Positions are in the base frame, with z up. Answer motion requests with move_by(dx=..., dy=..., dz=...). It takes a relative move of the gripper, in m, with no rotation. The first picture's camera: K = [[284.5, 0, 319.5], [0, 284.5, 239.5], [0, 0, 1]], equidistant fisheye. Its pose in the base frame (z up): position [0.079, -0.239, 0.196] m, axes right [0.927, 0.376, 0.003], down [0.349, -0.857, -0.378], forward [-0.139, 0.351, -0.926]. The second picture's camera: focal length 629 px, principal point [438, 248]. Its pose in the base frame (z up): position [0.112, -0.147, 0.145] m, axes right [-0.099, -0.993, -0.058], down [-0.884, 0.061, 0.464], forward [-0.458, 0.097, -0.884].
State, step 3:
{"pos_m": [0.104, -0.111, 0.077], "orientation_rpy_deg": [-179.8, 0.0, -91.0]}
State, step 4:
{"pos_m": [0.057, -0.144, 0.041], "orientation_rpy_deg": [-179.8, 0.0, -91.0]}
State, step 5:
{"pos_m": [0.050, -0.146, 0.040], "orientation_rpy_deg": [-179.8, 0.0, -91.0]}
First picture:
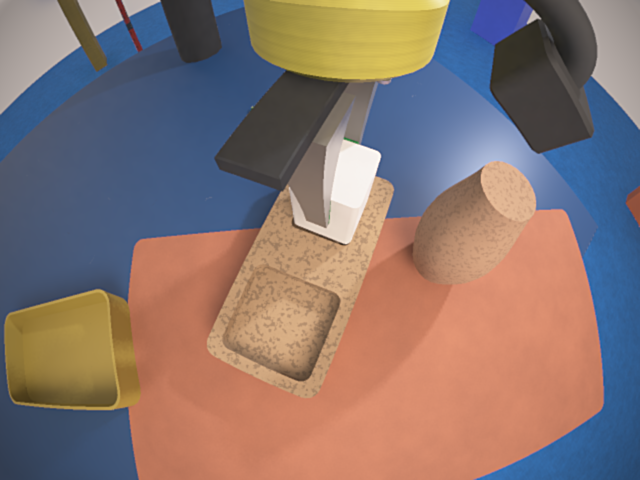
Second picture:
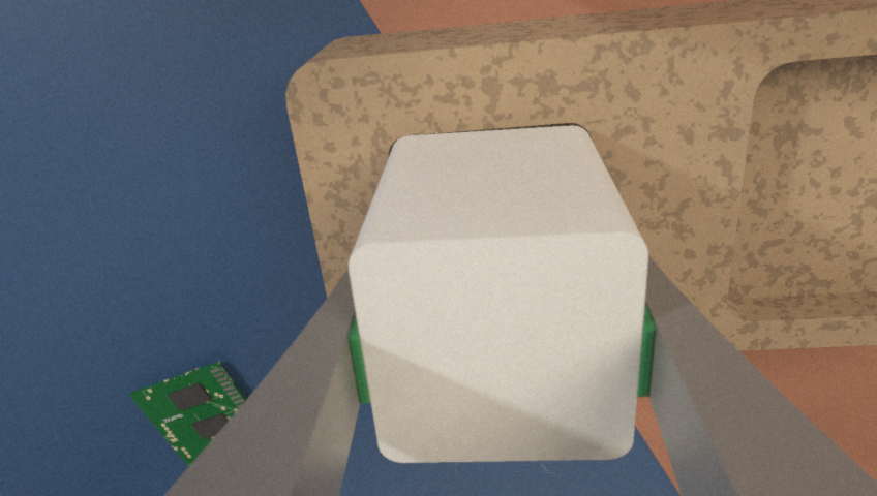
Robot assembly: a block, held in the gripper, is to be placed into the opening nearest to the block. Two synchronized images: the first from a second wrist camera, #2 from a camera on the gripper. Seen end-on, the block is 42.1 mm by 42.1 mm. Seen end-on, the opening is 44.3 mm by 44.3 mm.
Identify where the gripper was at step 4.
[0.057, -0.144, 0.041]
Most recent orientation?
[-179.8, 0.0, -91.0]
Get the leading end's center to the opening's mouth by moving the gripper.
move_by(dx=-0.002, dy=0.000, dz=-0.003)
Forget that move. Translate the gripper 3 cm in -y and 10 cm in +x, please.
move_by(dx=0.100, dy=-0.030, dz=0.000)
